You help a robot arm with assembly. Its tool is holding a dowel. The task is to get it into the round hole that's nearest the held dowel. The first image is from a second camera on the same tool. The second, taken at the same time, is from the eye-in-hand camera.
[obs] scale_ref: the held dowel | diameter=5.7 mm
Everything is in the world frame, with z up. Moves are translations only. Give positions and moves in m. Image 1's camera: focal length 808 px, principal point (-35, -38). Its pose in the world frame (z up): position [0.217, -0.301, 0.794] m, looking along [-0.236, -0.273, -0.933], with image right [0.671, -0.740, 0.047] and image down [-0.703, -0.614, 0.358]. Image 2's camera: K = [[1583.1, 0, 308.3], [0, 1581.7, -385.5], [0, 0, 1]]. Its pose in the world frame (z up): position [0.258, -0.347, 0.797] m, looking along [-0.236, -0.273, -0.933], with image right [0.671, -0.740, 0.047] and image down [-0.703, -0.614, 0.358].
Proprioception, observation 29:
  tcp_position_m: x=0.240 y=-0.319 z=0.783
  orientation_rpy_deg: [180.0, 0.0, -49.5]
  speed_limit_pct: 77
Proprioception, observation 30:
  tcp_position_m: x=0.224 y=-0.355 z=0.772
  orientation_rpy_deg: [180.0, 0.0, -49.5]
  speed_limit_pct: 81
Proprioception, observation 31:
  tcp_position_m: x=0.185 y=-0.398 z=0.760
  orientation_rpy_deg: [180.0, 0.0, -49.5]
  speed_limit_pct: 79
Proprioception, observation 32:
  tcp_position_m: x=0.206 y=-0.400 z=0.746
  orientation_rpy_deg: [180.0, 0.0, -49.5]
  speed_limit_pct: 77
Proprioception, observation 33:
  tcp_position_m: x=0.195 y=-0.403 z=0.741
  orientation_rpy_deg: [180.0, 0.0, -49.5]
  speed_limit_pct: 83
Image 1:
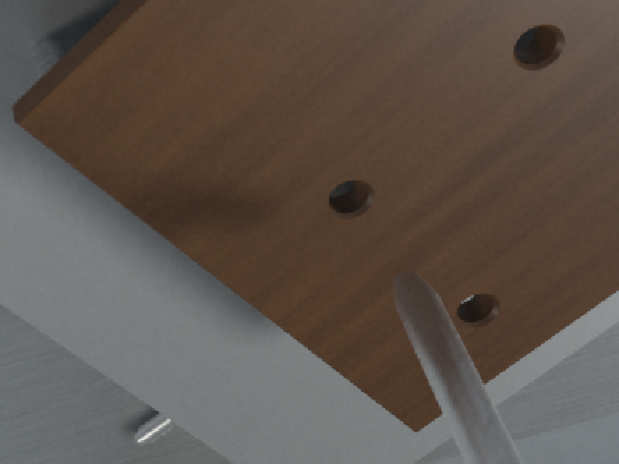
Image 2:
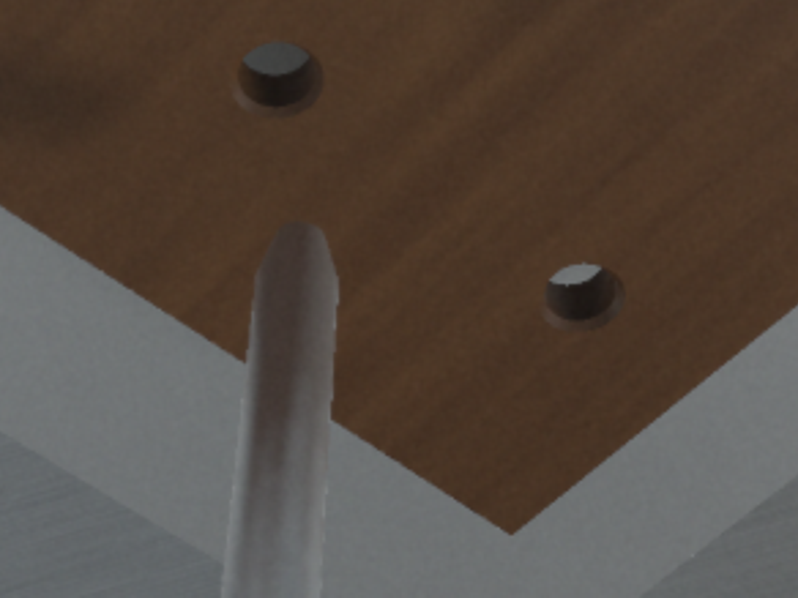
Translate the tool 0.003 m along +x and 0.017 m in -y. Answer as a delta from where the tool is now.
x=0.003 y=-0.017 z=0.000

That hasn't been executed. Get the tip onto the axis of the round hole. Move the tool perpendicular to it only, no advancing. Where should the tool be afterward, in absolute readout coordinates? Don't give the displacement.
x=0.196 y=-0.400 z=0.741
